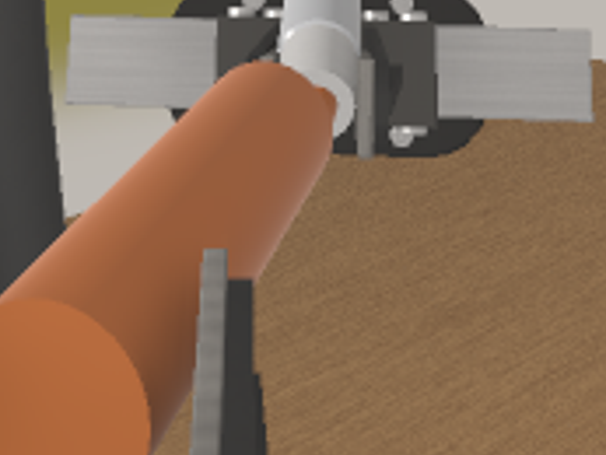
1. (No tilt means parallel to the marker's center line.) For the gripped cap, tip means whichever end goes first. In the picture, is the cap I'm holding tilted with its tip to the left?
No
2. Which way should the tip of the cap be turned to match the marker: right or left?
Left
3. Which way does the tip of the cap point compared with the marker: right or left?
Right
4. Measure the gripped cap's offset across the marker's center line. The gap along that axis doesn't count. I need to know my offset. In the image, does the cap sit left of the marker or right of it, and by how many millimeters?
Left of it, 5.8 mm
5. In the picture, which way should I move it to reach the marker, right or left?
right
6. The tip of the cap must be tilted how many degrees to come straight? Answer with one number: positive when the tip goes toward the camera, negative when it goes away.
+7°
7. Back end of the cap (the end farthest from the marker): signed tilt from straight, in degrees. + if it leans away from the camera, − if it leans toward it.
-7°
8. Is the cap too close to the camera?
Yes.
